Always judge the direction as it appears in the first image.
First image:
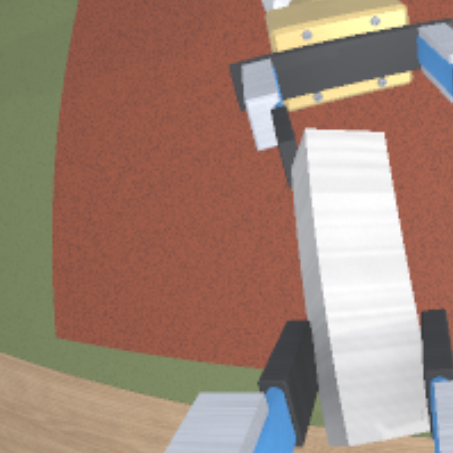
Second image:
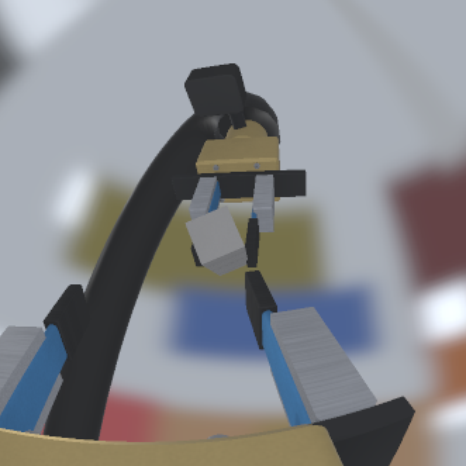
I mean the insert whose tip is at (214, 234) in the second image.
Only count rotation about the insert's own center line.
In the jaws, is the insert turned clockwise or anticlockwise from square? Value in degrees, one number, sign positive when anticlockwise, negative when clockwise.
-24
